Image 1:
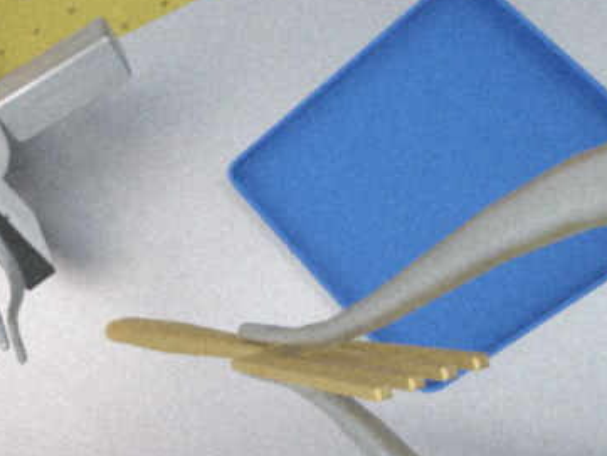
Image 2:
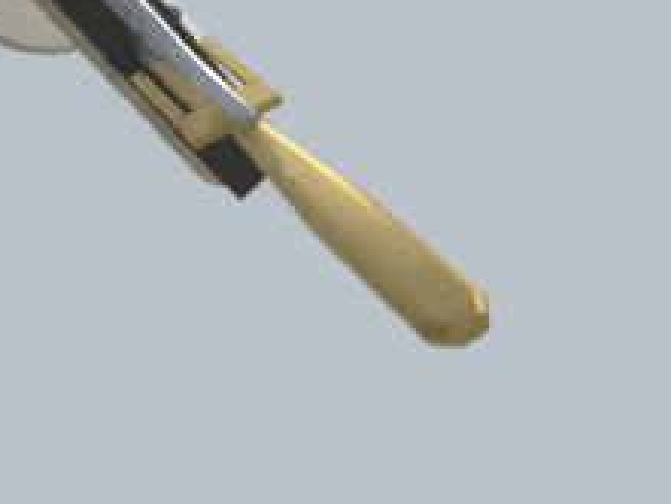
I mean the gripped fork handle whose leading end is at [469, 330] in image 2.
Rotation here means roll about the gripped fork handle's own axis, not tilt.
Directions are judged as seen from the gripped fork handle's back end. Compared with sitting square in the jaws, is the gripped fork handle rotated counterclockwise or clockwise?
Counterclockwise

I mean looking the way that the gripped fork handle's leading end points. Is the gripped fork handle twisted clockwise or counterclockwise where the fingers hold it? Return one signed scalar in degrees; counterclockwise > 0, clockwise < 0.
15

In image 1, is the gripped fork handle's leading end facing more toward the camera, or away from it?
Away
